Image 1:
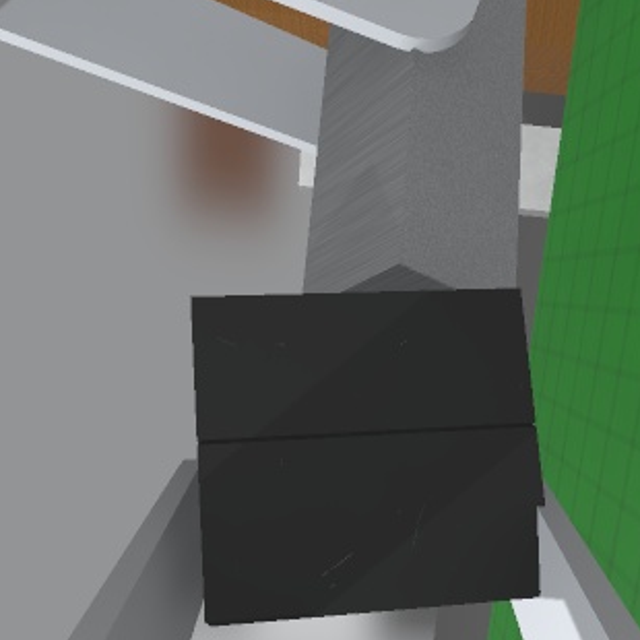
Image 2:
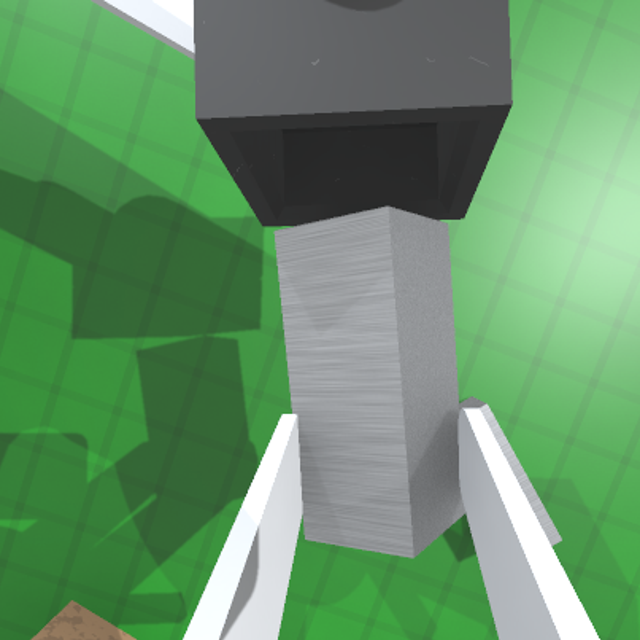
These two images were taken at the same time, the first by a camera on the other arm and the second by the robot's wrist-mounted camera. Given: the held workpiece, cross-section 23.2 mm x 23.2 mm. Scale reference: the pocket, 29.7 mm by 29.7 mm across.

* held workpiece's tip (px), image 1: (405, 313)
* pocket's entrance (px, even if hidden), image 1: (343, 341)
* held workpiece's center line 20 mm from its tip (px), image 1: (413, 195)
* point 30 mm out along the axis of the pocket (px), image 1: (329, 155)
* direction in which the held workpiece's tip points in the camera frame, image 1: [-0.08, 0.97, -0.21]
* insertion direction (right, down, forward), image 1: [0.08, 0.99, -0.14]
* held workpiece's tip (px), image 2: (364, 226)
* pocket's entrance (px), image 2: (359, 179)
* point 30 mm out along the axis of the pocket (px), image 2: (364, 361)
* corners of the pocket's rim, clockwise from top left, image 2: (247, 138), (463, 128), (439, 210), (285, 216)
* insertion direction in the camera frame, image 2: [-0.03, -1.00, 0.03]
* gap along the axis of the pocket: 4.3 mm
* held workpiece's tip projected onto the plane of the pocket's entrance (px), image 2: (363, 203)
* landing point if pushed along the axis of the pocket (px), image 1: (407, 340)
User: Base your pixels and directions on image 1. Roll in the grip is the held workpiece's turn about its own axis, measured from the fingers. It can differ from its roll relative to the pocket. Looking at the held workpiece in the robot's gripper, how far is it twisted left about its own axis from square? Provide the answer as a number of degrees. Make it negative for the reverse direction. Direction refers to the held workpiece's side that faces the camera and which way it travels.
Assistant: -31
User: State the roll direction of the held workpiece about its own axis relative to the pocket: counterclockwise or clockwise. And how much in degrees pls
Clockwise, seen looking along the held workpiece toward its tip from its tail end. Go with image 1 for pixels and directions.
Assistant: 31° counterclockwise
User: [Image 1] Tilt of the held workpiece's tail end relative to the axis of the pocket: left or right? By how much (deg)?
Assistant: 9° right
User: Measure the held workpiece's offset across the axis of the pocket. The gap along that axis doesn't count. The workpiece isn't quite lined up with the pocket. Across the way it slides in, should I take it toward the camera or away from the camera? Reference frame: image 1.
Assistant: toward
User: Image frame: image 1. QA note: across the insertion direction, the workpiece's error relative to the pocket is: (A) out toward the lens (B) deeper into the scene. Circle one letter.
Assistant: B
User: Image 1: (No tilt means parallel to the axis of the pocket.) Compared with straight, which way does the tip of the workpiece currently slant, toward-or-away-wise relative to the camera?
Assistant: Toward the camera
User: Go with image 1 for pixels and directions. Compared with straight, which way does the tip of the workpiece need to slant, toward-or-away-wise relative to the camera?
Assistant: Away from the camera
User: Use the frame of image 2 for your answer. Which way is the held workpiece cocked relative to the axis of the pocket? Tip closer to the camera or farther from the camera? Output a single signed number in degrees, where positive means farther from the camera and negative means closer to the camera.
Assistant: -9
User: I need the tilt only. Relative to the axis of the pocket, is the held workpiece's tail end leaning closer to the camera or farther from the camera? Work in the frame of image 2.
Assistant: farther
